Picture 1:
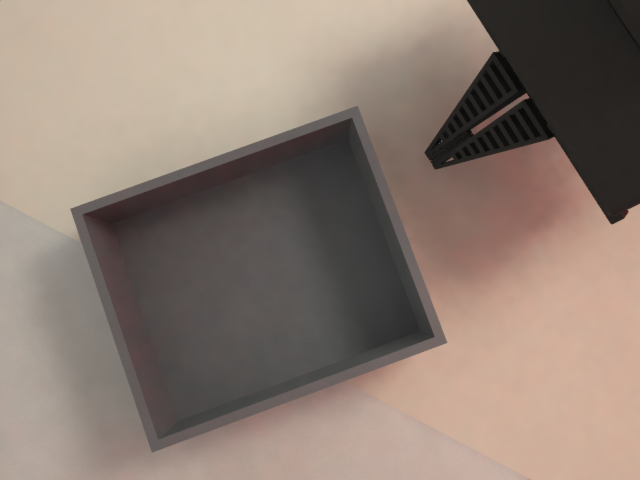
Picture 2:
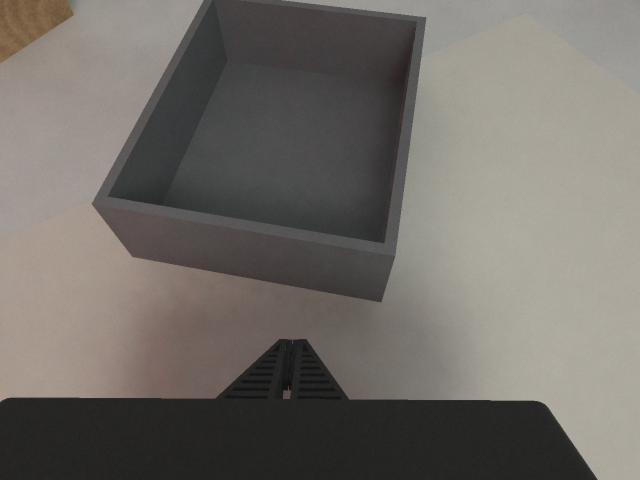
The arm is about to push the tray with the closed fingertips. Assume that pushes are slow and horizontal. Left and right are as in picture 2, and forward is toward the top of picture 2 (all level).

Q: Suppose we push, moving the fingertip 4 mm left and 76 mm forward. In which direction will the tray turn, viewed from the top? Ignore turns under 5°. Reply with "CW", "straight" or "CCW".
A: straight

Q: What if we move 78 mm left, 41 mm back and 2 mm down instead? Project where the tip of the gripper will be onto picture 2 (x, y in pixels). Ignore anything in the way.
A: (32, 477)

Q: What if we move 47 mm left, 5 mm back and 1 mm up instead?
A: (154, 357)
